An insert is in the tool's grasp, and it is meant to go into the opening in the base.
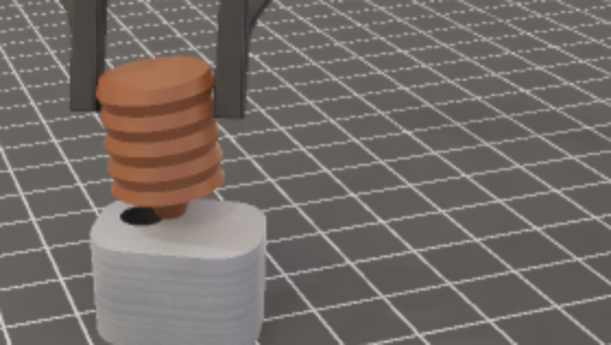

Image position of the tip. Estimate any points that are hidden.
(171, 213)

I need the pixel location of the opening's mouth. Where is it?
(142, 215)

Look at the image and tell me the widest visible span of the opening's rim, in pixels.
46 px

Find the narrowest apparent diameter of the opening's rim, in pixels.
20 px

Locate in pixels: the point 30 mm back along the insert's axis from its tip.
(158, 107)

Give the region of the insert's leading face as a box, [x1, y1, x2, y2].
[158, 207, 185, 219]

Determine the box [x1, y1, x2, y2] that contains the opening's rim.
[120, 205, 165, 226]

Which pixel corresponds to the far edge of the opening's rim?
(142, 205)

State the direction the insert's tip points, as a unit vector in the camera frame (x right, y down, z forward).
[0.13, 0.85, 0.52]

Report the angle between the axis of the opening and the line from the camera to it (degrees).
64°

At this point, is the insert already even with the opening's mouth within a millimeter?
yes

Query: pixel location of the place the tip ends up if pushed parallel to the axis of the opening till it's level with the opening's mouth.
(171, 215)

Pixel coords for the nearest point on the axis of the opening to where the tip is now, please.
(142, 213)

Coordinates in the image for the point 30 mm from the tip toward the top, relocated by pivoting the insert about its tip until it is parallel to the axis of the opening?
(168, 108)

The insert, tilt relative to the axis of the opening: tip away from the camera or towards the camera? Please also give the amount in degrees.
towards, 3°

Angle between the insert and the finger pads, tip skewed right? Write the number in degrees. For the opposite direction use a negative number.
6

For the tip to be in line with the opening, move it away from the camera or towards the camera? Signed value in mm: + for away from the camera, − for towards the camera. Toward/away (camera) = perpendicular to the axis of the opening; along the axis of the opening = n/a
0.5

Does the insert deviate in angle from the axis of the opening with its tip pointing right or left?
right

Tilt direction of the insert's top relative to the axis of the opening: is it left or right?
left
